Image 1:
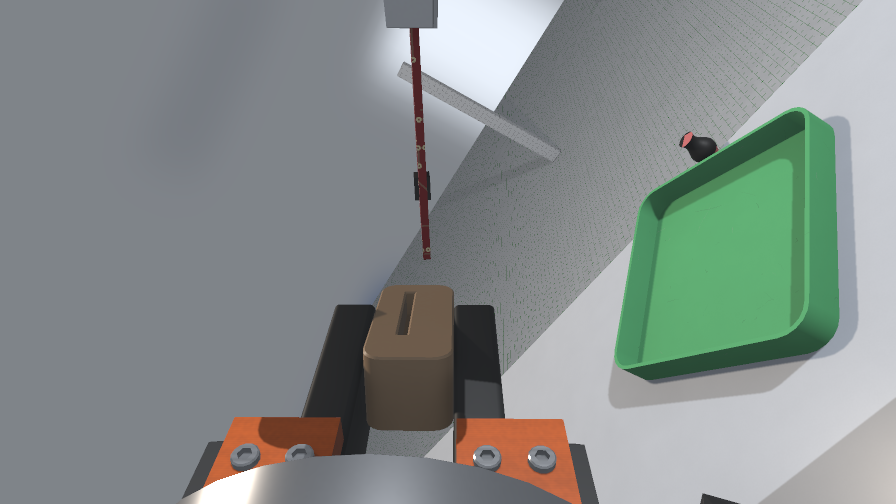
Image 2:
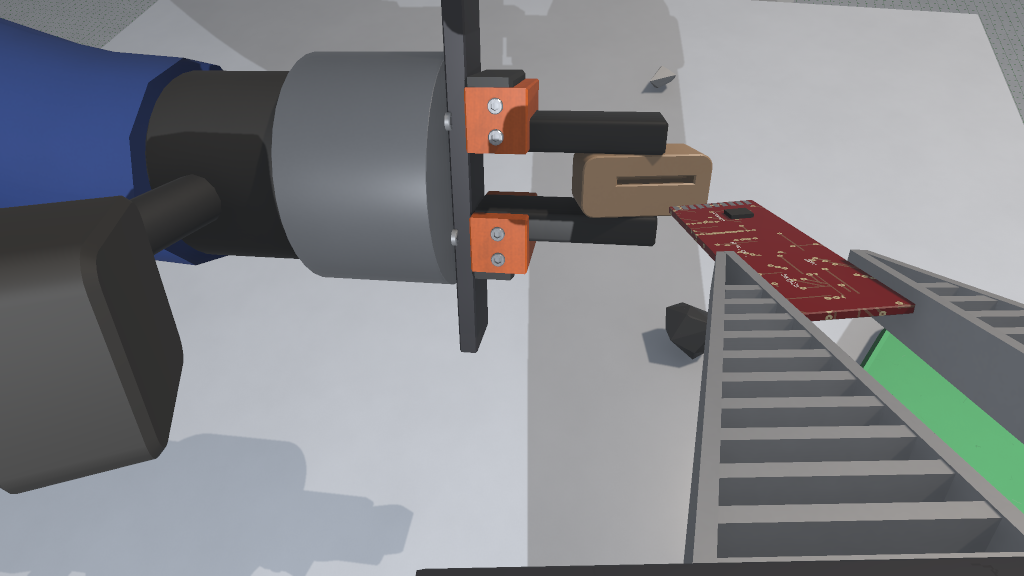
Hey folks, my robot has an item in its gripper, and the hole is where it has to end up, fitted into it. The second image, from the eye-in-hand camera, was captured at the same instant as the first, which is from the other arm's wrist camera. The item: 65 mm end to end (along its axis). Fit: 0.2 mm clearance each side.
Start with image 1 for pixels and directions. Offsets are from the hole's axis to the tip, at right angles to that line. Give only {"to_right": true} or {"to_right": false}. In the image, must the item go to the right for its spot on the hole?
{"to_right": false}
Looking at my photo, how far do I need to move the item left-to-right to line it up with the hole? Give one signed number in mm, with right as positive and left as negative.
-5 mm
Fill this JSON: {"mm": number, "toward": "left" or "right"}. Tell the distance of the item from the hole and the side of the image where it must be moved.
{"mm": 5, "toward": "left"}
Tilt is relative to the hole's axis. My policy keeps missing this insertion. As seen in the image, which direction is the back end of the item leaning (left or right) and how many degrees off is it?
Left, 2 degrees
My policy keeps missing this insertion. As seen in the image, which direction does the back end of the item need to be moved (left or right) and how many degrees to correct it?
Right, 2 degrees
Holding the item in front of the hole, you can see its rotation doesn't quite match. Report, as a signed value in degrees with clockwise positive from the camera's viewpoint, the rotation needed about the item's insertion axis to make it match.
+5 degrees
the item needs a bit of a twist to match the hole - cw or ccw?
cw
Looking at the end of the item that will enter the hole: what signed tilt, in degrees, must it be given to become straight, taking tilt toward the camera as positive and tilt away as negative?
4°
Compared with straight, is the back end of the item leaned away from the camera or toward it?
Toward the camera
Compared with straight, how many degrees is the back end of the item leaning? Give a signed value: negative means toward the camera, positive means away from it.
-4°
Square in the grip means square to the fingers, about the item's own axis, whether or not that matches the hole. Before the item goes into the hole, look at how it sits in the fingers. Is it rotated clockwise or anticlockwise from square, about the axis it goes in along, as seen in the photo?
It's rotated anticlockwise from square.
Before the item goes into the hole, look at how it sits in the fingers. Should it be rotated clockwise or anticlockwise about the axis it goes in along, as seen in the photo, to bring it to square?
It should be rotated clockwise.
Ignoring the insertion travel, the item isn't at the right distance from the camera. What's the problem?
It's too far from the camera.
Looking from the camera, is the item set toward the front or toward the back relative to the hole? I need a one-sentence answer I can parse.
It is set toward the back.
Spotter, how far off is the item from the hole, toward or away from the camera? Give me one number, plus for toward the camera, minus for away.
-11 mm
